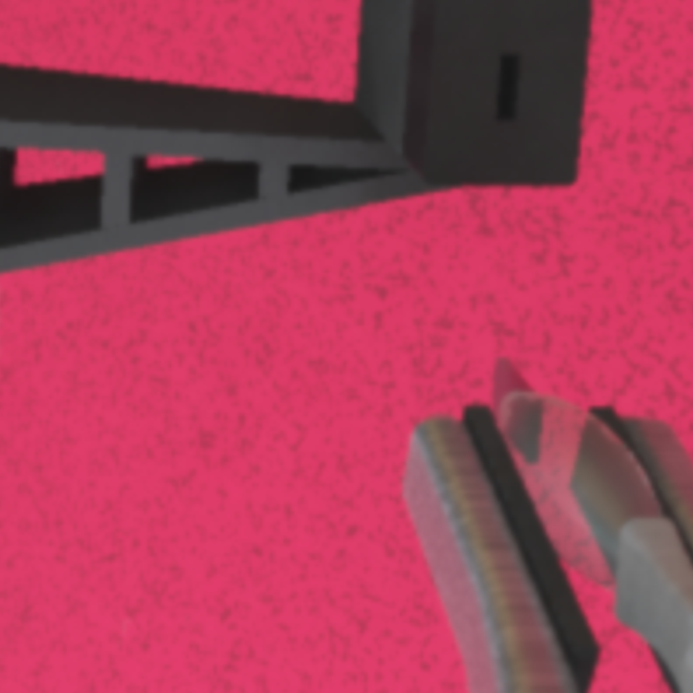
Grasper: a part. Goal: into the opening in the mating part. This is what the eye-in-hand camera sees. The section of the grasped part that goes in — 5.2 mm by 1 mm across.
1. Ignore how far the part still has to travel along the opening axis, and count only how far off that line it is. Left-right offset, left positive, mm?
1.3 mm
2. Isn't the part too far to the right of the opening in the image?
No
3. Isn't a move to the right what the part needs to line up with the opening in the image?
Yes
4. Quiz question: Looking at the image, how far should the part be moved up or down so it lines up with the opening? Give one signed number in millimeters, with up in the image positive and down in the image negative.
+24.6 mm
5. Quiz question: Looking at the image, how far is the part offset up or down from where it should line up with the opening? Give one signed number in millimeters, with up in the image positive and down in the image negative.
-24.6 mm
